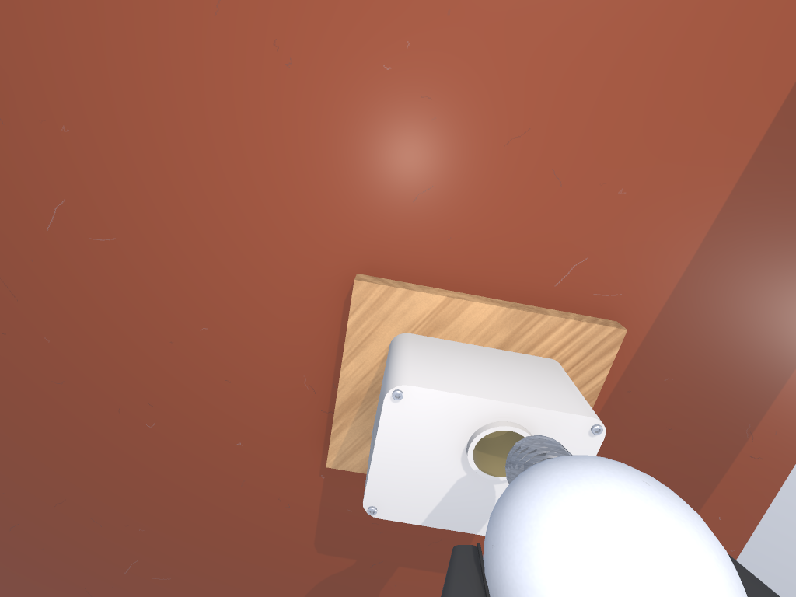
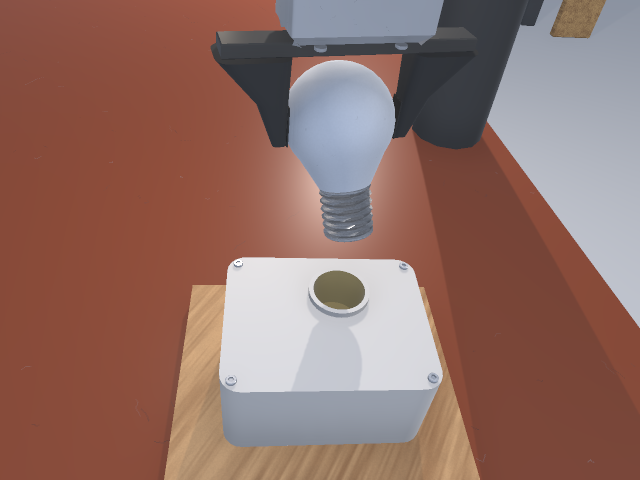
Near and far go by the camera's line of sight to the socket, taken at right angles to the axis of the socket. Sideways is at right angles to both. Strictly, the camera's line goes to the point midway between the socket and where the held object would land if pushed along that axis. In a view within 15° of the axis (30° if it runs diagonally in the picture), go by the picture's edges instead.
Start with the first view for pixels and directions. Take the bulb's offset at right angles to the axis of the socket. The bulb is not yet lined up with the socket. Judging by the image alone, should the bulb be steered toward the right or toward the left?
Toward the left
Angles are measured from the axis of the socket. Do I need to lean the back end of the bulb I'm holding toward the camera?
No.
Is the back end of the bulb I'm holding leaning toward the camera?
Yes.
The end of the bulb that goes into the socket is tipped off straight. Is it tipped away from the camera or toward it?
away
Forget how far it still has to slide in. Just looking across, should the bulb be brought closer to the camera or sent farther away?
farther away
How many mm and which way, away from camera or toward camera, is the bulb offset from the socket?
12.8 mm toward the camera.
